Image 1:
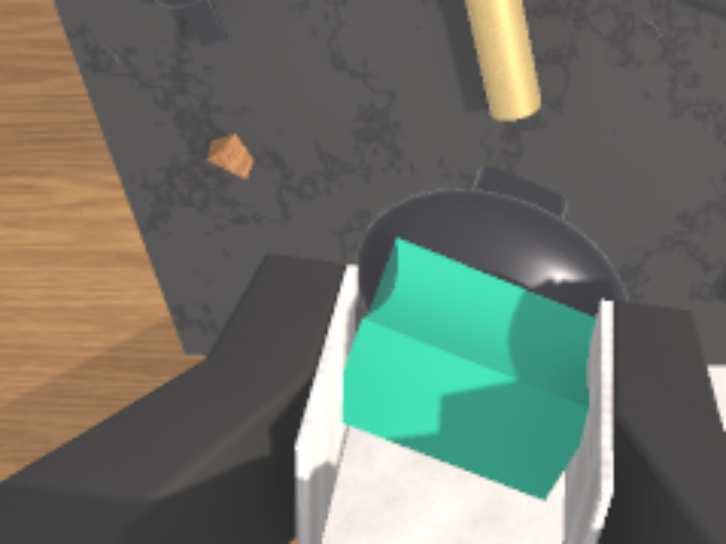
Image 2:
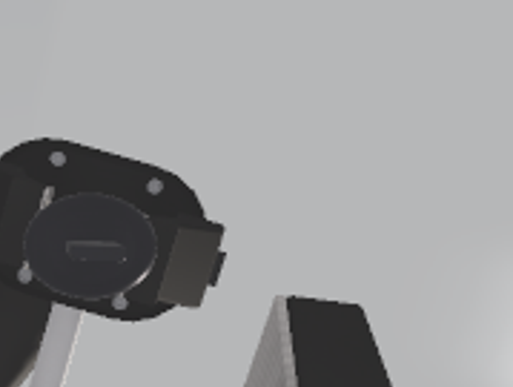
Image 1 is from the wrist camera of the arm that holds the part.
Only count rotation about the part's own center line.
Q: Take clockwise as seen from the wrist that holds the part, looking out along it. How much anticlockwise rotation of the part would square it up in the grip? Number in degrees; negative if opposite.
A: 13.5
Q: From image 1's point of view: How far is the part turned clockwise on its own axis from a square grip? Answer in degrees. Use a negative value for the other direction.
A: 13.5
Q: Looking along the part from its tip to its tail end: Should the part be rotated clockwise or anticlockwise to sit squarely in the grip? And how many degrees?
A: 13.5° clockwise
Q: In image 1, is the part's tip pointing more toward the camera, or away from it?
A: away
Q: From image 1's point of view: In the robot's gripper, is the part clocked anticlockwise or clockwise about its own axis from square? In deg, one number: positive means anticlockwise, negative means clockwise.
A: -13.5
